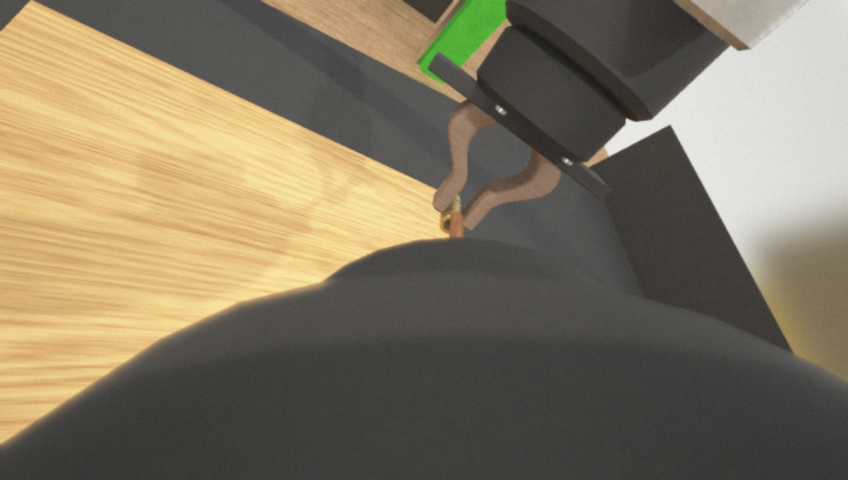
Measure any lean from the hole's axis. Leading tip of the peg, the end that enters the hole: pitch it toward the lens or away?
Toward the lens
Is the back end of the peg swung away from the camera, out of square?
No
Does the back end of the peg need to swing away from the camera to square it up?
Yes
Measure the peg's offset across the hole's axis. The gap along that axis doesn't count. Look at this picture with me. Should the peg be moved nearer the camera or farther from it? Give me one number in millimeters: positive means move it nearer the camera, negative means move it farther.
-9.3 mm
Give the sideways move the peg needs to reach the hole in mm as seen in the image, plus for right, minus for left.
-2.8 mm
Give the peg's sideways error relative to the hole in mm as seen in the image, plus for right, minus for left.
+2.8 mm
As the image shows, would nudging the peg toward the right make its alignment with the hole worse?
Yes
